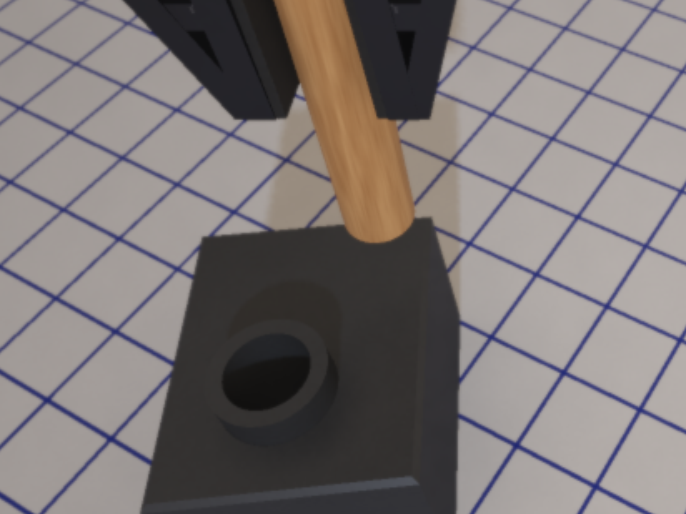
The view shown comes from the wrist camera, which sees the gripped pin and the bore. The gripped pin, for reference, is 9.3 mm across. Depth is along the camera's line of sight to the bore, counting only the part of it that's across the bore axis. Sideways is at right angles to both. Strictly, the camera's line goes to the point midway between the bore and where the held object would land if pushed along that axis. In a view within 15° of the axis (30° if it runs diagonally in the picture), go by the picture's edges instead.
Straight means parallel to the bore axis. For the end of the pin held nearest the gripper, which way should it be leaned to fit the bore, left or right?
left

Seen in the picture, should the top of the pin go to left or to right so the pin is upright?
left

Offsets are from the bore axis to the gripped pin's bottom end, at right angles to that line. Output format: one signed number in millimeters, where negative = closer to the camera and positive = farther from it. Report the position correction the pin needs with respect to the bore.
-8

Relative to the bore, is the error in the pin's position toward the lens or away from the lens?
Away from the lens

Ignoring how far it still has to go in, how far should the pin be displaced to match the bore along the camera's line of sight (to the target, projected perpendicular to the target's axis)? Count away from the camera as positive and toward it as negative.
-8 mm

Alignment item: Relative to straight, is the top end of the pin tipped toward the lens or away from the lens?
The top end is tipped 2° toward the lens.

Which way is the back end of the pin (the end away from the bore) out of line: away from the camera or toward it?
Toward it

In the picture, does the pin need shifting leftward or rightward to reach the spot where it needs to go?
It needs shifting leftward.

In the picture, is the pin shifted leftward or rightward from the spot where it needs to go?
It's shifted rightward.

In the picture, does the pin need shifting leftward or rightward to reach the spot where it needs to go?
It needs shifting leftward.
